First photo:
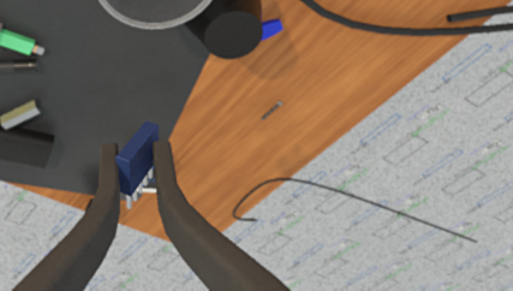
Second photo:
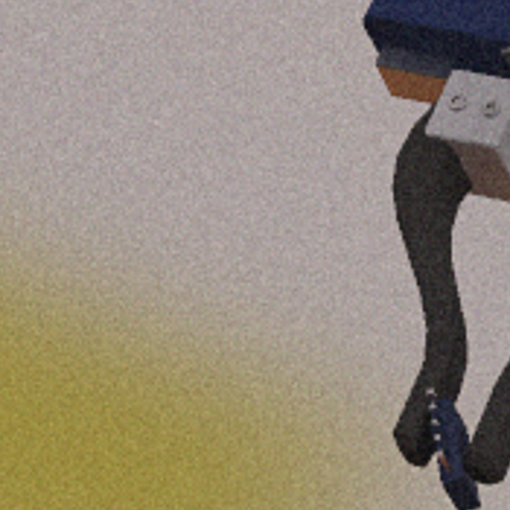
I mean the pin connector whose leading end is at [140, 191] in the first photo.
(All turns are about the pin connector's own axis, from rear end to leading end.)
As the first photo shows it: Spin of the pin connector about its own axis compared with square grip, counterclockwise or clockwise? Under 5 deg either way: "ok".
clockwise

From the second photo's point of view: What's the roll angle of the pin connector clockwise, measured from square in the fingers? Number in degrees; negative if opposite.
-32

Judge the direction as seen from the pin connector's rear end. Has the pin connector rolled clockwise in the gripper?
yes

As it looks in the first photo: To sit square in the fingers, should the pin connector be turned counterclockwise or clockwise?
counterclockwise
